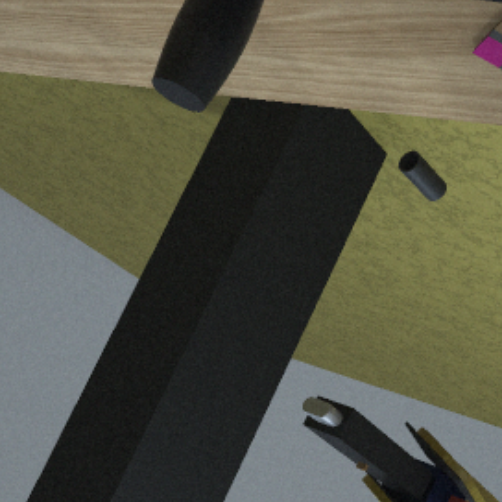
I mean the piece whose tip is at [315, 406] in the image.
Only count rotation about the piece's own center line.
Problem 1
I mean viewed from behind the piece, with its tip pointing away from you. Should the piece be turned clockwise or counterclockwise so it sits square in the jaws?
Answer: counterclockwise

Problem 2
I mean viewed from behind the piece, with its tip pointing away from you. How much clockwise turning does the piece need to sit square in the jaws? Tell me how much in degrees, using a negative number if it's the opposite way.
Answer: -22.2

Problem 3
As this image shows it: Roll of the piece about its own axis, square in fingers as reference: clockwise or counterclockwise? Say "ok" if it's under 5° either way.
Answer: counterclockwise

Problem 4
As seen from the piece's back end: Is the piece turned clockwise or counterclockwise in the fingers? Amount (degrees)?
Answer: clockwise, 22.2°
